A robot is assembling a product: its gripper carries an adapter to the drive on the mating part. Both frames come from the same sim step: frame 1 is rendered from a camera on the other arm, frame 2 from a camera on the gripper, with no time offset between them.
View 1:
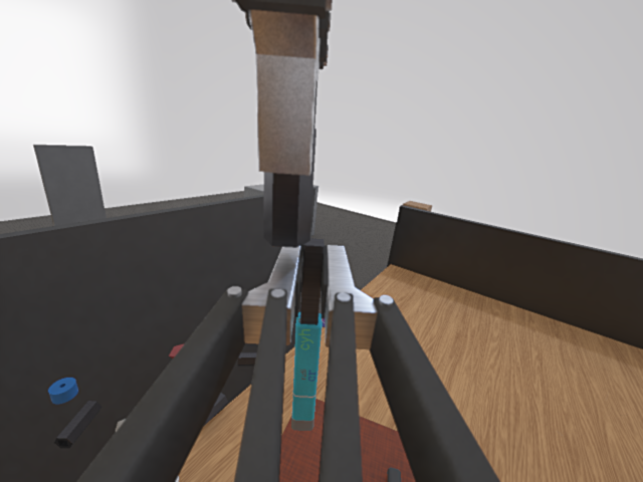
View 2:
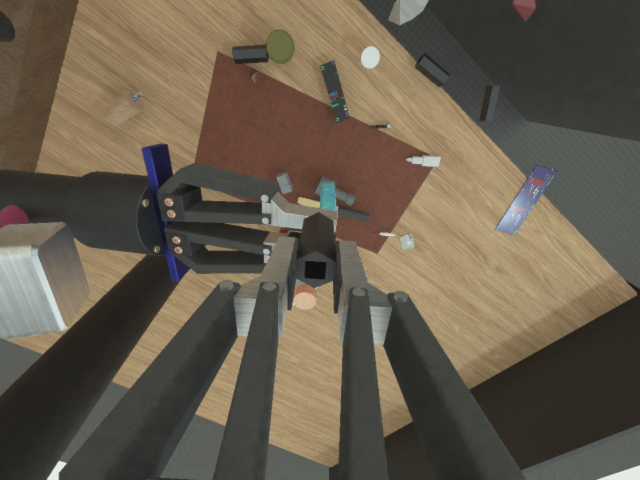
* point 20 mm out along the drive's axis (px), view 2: (328, 259)
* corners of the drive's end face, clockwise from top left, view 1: (305, 238), (324, 239), (324, 246), (303, 245)

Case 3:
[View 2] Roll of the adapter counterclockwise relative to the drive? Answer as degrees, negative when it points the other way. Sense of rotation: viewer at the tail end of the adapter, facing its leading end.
0
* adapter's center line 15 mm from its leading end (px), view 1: (287, 207)
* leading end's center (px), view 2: (318, 227)
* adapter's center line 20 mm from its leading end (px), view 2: (317, 242)
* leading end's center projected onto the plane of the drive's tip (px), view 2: (318, 225)
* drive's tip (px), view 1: (314, 242)
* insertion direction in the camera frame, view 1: [-0.07, 0.93, 0.36]
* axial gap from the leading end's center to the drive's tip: 3.0 mm
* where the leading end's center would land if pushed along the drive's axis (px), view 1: (286, 245)
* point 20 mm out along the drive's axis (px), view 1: (317, 201)

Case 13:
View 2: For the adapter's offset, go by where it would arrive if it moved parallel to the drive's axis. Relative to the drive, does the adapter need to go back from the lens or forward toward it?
Back from the lens, 12.7 mm.

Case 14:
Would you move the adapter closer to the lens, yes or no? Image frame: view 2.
No
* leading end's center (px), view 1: (287, 239)
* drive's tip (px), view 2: (328, 243)
